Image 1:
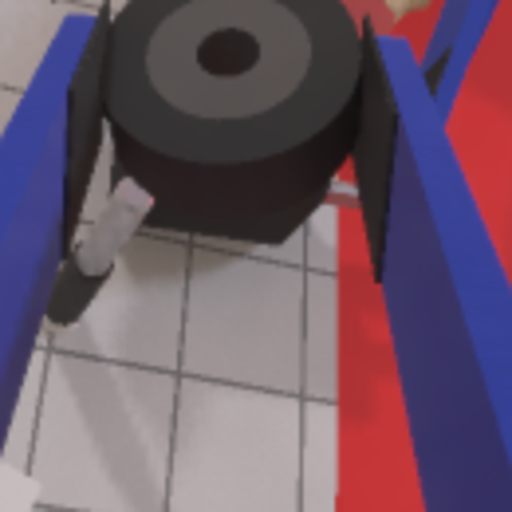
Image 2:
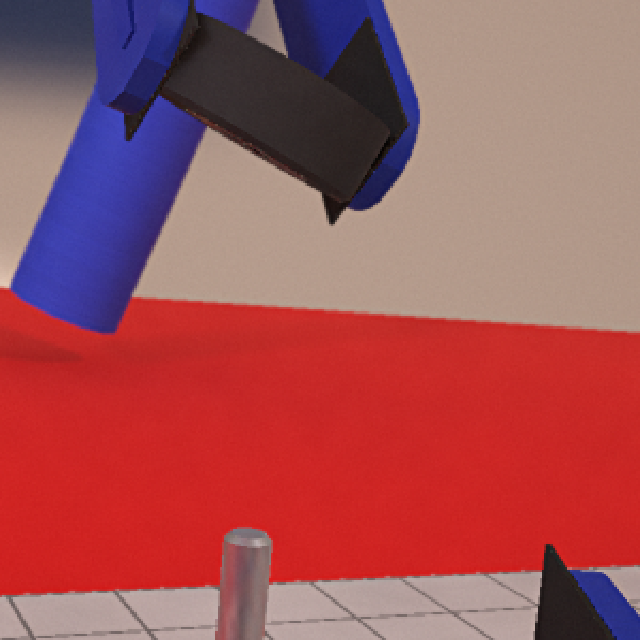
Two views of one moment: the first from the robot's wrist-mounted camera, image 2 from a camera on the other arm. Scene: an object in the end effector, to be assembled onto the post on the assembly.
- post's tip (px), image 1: [136, 192]
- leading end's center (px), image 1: [235, 111]
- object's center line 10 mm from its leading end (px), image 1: [228, 58]
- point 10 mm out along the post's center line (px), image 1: [153, 166]
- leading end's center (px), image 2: [246, 145]
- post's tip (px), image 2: [248, 533]
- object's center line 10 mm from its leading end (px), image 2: [285, 80]
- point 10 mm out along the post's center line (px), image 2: [255, 458]
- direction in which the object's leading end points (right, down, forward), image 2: [-0.51, 0.86, 0.11]
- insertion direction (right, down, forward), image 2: [-0.08, 0.99, 0.13]
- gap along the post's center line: 50.1 mm
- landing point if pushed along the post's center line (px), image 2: [216, 509]
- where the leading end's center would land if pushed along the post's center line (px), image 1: [129, 259]
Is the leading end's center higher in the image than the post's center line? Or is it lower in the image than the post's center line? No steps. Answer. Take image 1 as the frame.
lower
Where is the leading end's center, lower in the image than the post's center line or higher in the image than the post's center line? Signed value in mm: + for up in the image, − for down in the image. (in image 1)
-11.0
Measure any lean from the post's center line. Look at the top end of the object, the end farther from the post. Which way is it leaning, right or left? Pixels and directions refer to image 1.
Left
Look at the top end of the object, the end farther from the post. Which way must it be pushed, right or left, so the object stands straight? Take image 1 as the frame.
Right
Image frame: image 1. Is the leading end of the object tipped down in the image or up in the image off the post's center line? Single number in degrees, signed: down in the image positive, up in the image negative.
10
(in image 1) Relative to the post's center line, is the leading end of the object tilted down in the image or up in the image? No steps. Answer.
down
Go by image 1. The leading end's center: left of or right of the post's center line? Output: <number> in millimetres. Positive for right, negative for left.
-0.6
